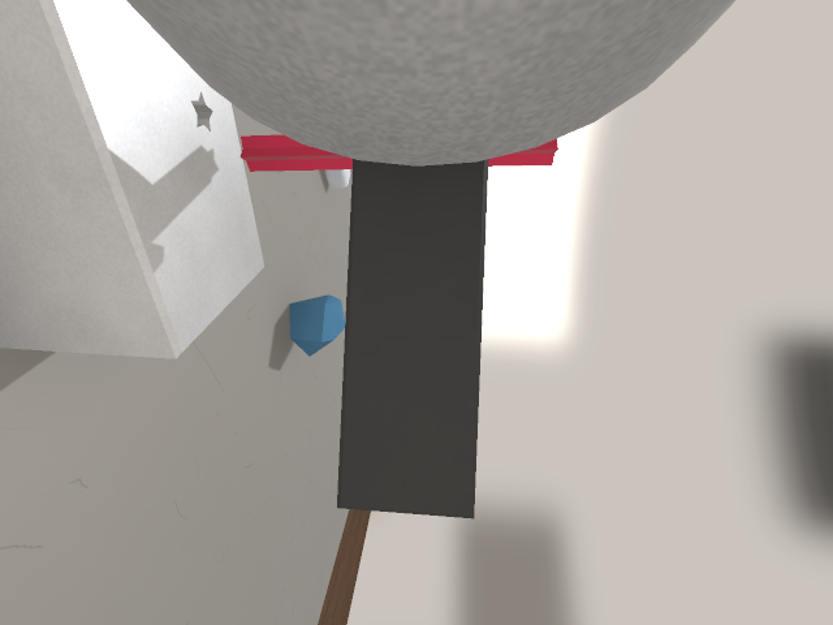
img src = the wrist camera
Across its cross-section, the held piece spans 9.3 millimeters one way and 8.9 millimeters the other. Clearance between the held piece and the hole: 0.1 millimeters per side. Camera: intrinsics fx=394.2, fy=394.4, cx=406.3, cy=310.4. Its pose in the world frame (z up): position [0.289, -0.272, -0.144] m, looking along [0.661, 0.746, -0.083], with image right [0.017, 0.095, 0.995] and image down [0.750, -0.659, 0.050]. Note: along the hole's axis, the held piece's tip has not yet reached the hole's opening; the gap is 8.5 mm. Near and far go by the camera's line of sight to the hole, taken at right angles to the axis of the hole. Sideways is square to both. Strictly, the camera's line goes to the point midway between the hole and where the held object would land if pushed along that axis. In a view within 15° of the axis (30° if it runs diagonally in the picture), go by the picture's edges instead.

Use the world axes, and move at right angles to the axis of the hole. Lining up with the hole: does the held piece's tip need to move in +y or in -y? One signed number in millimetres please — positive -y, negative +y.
1.2

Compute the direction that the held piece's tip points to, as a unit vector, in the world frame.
[0.04, -0.01, -1.00]

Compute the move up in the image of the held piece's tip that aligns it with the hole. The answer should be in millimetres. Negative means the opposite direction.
9.7

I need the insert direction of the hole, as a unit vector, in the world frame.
[0.00, 0.00, -1.00]

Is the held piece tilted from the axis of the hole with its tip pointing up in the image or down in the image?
Down

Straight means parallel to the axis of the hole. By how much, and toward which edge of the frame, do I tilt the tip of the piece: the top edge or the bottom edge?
2.3° toward the top edge

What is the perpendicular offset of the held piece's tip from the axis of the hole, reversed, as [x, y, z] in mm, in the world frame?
[-10.6, -1.2, 0.0]

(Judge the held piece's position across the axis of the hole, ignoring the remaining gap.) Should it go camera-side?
Yes.

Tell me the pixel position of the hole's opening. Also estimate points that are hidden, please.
(202, 112)

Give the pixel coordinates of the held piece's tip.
(247, 152)

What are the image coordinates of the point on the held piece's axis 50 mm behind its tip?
(427, 148)

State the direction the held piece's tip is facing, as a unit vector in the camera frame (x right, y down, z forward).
[-0.99, -0.02, 0.10]

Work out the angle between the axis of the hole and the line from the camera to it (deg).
59.7°

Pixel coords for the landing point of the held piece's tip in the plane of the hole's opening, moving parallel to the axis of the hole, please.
(218, 152)

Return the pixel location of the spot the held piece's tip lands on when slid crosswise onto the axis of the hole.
(234, 113)
